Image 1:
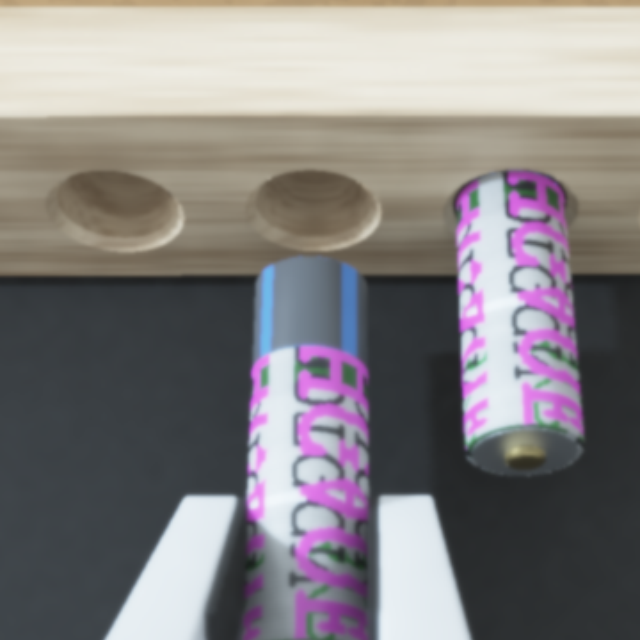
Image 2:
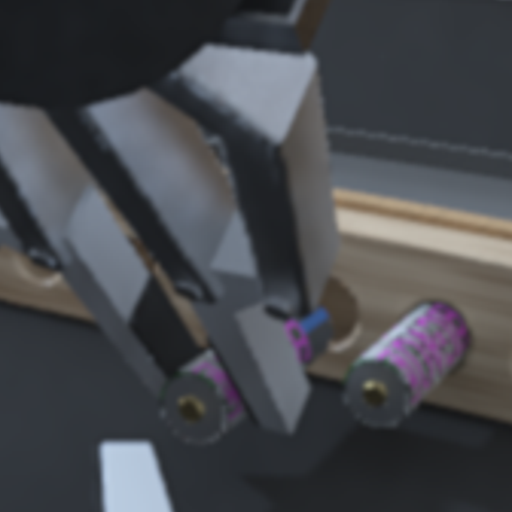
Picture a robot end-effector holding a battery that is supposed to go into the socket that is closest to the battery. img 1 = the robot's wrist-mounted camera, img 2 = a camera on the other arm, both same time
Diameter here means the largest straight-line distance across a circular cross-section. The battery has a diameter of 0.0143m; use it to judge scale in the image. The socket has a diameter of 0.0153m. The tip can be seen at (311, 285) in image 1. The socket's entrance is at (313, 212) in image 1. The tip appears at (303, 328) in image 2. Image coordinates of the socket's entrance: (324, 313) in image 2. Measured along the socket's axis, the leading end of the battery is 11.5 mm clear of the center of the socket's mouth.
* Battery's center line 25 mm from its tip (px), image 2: (252, 365)
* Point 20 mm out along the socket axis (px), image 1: (310, 342)
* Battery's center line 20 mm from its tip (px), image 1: (309, 424)
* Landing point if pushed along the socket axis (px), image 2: (324, 313)
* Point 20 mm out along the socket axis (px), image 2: (287, 340)
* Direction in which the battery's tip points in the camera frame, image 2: [0.54, -0.34, 0.77]
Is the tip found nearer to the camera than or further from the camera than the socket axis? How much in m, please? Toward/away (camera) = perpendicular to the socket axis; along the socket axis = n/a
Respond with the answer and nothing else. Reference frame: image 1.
0.0001 m further
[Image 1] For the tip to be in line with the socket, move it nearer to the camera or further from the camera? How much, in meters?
0.0001 m nearer
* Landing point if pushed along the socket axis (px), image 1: (313, 212)
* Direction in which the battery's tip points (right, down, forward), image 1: [-0.01, -0.90, 0.44]
